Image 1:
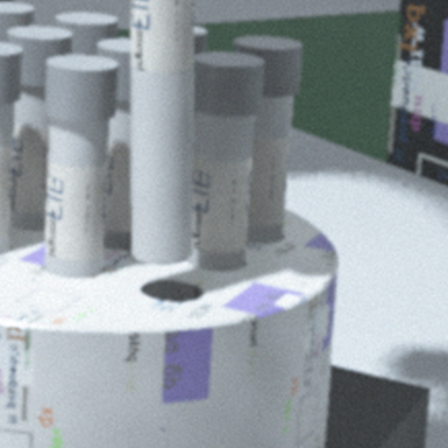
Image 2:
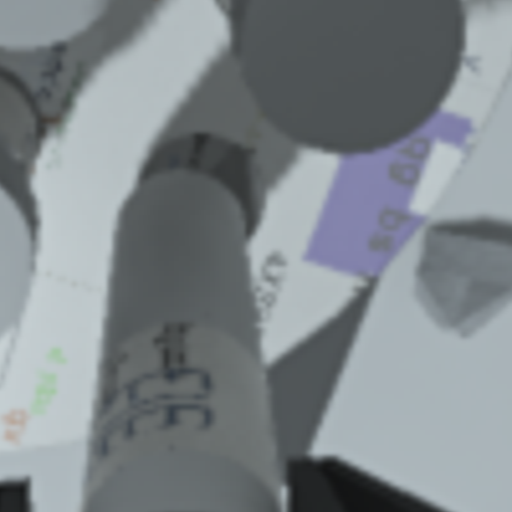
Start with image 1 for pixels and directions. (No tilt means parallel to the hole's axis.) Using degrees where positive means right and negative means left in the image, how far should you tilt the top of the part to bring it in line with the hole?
2.9°
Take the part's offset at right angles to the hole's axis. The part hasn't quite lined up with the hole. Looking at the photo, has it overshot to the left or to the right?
It has overshot to the left.
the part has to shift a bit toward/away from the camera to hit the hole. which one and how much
away, 1.1 mm
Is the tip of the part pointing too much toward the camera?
No
